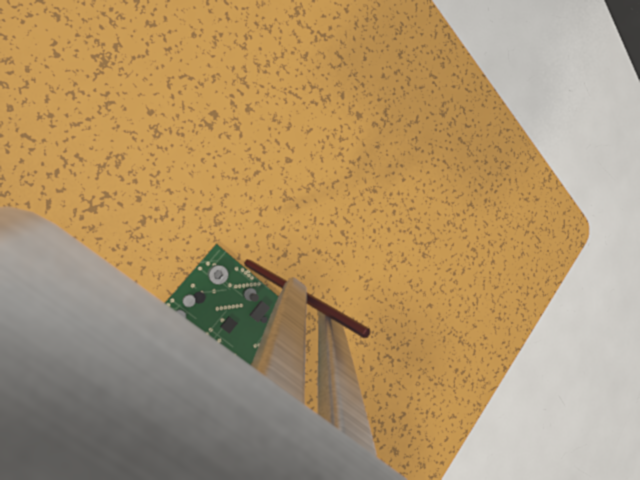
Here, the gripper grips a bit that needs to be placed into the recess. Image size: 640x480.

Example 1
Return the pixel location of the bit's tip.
(247, 262)
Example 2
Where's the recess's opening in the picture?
(218, 275)
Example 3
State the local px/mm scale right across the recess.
2.1
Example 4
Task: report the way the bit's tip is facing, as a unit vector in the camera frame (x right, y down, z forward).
[-0.62, -0.26, 0.74]
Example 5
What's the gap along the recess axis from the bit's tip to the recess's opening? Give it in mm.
Can't tell exactly when looking along the axis: about 16 to 38 mm. A look from the side would settle it.
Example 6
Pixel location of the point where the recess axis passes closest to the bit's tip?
(229, 280)
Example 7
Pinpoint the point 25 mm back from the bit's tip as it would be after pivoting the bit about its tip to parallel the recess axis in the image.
(264, 267)
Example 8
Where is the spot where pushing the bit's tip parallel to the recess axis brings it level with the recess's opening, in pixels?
(234, 258)
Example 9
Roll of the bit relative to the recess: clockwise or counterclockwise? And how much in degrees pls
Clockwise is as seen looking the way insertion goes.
Can't tell exactly from this view: somewhere between 4.0 degrees clockwise and 27.0 degrees counterclockwise. A closer look or another angle would help.
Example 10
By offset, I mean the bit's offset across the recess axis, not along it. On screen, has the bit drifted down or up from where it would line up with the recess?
Up
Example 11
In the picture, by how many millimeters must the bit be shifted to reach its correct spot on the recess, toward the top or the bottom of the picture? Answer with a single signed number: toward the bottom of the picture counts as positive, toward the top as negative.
+7.5 mm
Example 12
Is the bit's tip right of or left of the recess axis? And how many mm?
7.4 mm right
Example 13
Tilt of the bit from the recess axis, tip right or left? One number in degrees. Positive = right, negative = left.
-15.3
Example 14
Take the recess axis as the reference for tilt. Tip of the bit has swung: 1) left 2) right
1
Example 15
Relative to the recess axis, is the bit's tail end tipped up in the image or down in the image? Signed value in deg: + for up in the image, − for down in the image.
-13.4
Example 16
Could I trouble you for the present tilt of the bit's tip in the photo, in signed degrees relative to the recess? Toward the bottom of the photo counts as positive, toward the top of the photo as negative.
-13.4°
